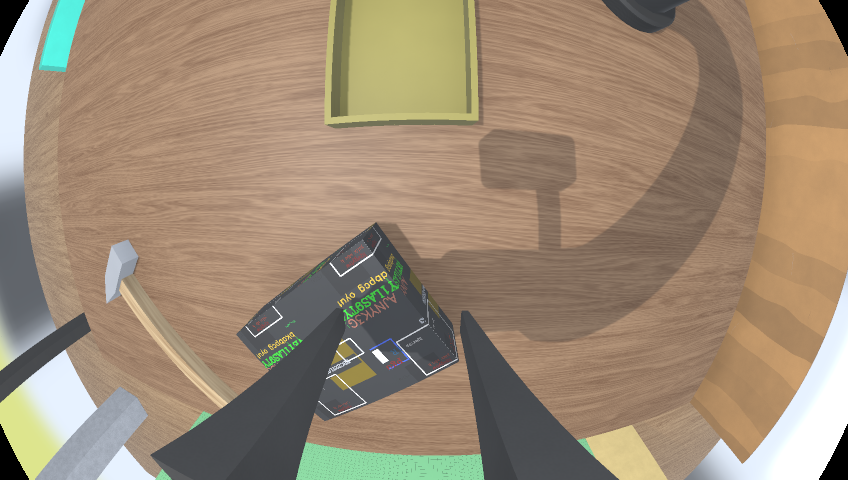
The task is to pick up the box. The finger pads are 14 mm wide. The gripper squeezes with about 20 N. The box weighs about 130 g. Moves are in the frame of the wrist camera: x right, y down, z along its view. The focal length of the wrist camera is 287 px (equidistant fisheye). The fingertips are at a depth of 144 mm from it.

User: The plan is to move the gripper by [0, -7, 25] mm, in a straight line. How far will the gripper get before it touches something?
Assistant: About 13 mm

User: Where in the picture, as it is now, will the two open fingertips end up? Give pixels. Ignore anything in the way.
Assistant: [354, 297] and [455, 298]

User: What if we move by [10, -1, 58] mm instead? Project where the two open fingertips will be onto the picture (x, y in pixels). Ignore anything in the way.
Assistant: [378, 296] and [464, 296]

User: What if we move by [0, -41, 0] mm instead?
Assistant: [342, 239] and [461, 240]

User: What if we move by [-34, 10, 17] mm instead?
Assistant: [300, 322] and [398, 328]

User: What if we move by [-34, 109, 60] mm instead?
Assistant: [334, 417] and [405, 423]

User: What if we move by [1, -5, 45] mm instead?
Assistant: [363, 293] and [454, 295]

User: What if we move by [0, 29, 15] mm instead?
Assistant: [353, 357] and [455, 360]

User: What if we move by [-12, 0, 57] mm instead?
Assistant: [349, 296] and [433, 298]
